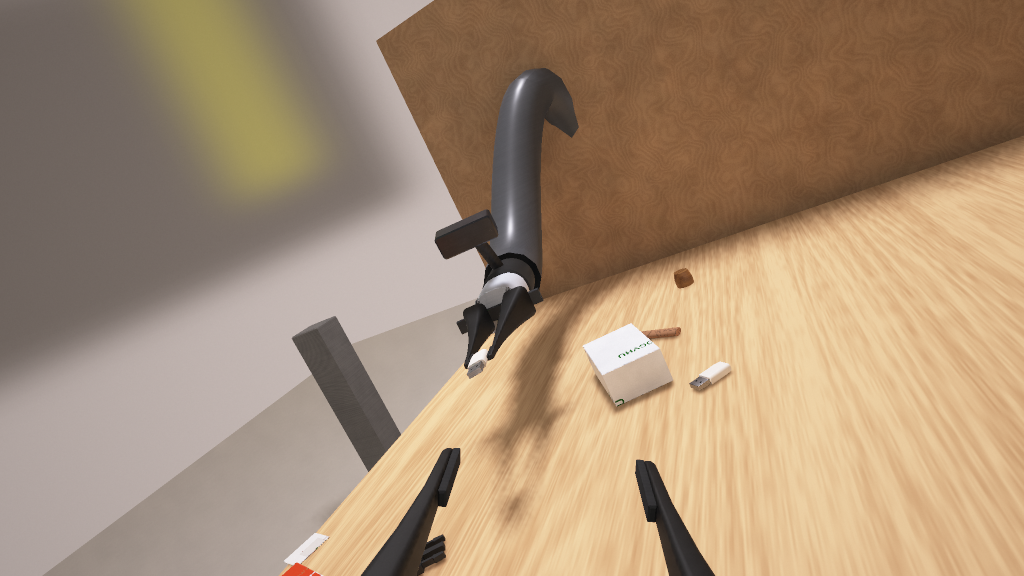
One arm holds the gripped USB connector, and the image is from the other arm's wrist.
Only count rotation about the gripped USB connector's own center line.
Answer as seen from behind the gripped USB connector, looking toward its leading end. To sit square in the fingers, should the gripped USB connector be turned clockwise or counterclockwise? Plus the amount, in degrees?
counterclockwise, 9°
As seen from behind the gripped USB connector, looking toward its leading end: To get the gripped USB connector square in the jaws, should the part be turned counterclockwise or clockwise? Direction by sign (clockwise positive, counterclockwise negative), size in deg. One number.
-9
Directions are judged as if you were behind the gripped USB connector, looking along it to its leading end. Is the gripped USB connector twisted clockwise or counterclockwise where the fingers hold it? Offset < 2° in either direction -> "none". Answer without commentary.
clockwise
